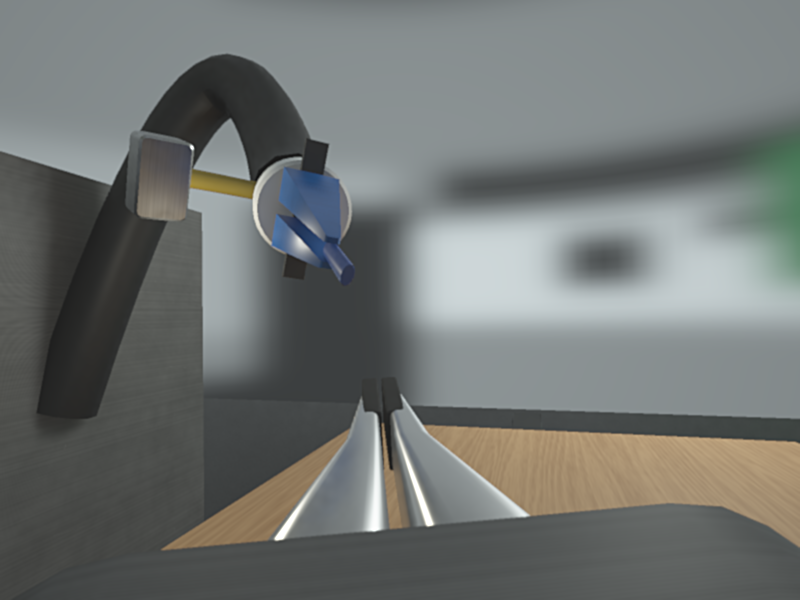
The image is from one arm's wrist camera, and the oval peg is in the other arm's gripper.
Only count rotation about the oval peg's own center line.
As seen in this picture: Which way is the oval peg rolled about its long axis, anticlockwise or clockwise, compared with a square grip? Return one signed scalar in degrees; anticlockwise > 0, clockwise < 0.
-7.1
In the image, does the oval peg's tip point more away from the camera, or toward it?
Toward
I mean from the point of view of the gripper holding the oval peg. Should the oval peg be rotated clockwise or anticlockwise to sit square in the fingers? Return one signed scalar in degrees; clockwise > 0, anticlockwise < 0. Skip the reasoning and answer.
7.1
